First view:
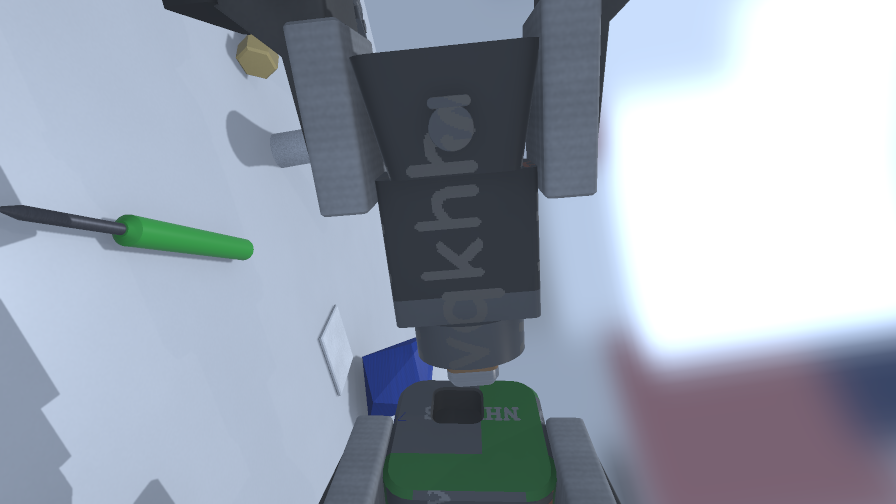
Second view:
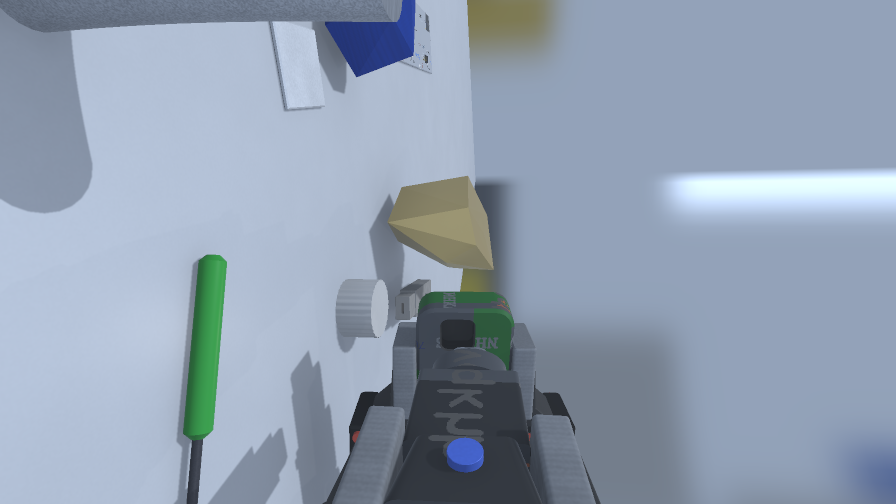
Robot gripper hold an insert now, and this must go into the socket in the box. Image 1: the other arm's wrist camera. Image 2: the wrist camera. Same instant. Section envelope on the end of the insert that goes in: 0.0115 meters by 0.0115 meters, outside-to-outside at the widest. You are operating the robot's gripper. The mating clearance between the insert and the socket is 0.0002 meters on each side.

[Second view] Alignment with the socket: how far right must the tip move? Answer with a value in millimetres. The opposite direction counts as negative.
-4

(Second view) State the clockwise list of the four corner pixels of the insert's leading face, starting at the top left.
[455, 347], [483, 347], [483, 372], [456, 371]

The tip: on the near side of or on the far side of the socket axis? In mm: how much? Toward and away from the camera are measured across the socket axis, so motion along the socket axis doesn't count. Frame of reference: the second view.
3 mm to the far side

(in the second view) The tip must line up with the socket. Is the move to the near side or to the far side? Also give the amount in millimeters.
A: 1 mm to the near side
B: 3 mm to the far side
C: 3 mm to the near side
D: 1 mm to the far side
C

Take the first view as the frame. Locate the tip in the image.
[473, 373]

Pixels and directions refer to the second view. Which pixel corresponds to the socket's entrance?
[457, 335]

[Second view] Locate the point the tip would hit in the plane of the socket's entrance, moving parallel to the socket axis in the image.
[468, 342]

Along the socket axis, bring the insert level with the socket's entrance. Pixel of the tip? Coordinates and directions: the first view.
[473, 412]

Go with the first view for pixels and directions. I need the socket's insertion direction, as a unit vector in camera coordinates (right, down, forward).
[0.02, 0.93, 0.37]

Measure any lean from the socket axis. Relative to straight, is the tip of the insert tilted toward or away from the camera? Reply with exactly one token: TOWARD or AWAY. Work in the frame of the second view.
AWAY

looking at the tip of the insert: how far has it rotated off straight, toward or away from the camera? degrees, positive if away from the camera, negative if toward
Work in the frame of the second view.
+2°

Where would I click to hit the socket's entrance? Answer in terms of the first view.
[457, 404]

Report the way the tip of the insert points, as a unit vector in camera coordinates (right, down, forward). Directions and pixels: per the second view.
[0.06, -0.30, 0.95]

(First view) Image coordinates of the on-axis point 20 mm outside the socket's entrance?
[456, 335]

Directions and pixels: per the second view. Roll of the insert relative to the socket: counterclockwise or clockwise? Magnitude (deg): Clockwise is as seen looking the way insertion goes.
1° counterclockwise

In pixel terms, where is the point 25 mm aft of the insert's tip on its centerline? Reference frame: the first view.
[464, 273]

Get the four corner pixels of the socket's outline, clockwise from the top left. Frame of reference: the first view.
[435, 388], [480, 388], [482, 422], [431, 421]

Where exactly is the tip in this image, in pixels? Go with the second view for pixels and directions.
[469, 359]

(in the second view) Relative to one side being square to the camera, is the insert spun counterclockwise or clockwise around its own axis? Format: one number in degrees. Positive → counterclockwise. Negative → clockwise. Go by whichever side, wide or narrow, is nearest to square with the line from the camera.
1

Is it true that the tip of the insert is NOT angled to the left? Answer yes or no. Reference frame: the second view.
yes

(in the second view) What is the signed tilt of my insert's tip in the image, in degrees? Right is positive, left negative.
4°

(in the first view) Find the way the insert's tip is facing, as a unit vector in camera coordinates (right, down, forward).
[0.09, 0.94, 0.33]
